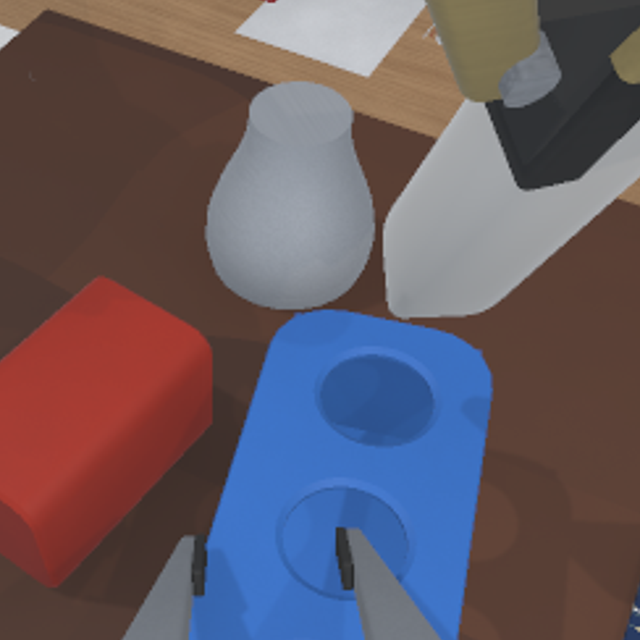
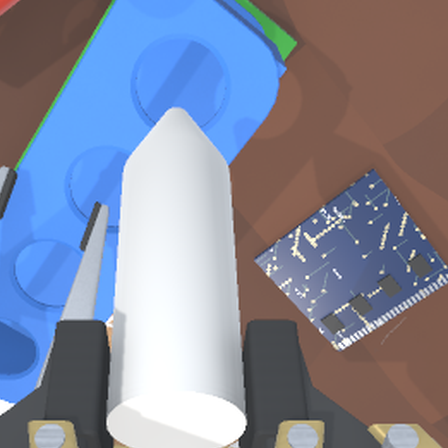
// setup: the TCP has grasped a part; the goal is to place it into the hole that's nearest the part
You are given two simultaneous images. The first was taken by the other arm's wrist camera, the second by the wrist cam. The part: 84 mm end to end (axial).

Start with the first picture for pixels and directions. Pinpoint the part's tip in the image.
x=402, y=303
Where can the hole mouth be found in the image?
x=377, y=394
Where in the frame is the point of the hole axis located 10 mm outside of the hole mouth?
x=385, y=365
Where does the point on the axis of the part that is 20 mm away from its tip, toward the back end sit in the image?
x=445, y=254
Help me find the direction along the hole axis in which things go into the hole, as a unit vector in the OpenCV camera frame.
[-0.01, 0.50, 0.86]
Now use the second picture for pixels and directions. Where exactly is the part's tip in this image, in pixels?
x=176, y=118
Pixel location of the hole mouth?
x=180, y=88
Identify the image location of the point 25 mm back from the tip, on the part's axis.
x=176, y=188
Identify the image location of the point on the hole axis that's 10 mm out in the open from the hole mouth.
x=179, y=97
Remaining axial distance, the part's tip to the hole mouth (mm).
29 mm
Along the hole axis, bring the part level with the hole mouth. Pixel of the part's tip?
x=180, y=89
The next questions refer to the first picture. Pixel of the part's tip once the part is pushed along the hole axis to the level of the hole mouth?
x=378, y=395
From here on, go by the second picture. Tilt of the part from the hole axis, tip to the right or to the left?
Left
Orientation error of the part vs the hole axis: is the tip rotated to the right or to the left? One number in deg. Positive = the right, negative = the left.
-2
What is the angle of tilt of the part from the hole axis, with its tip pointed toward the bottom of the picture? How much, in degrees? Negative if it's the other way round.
-21
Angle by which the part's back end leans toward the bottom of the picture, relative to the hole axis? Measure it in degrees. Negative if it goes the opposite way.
21
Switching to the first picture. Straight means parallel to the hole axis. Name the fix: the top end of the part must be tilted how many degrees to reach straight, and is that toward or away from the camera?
16 degrees away from the camera
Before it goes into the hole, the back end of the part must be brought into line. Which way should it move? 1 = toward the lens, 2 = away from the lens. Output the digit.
2
